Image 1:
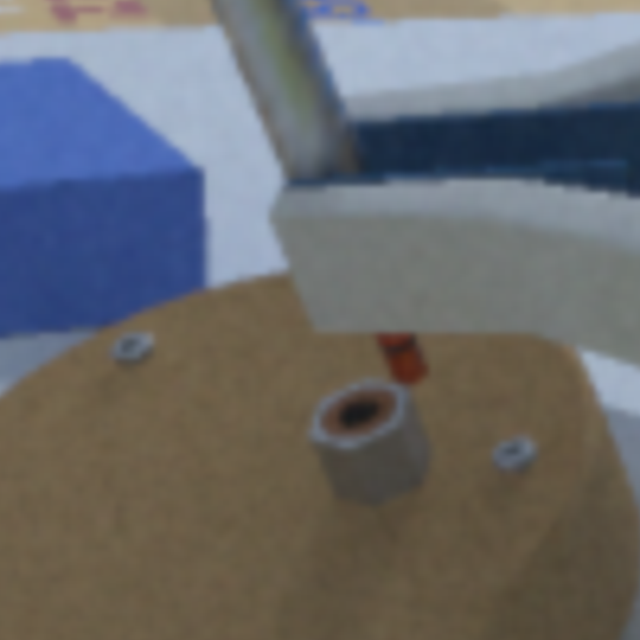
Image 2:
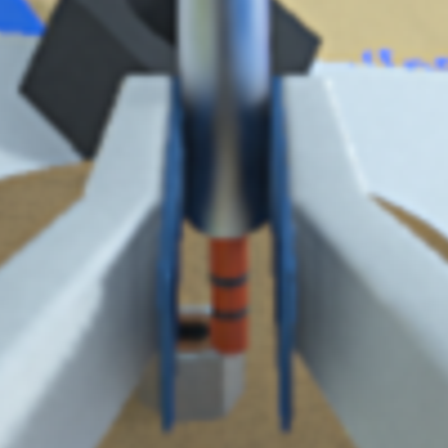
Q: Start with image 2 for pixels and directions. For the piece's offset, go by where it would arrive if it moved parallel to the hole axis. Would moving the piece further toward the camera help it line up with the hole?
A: No
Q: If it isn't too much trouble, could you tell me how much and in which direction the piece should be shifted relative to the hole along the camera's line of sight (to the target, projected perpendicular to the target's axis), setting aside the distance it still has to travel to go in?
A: 5 mm away from the camera
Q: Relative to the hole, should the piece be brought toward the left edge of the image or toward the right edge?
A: It should be brought toward the left edge.
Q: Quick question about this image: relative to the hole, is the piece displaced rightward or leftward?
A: It's displaced rightward.
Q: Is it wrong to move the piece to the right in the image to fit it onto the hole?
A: Yes
